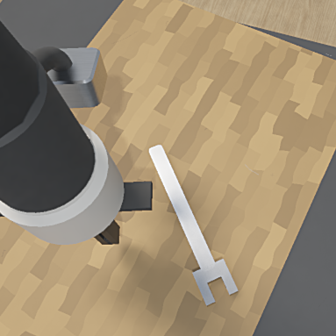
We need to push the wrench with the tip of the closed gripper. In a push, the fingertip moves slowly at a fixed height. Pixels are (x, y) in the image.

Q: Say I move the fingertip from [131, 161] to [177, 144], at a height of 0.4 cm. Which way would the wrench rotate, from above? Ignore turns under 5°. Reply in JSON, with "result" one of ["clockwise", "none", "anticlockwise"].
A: {"result": "clockwise"}
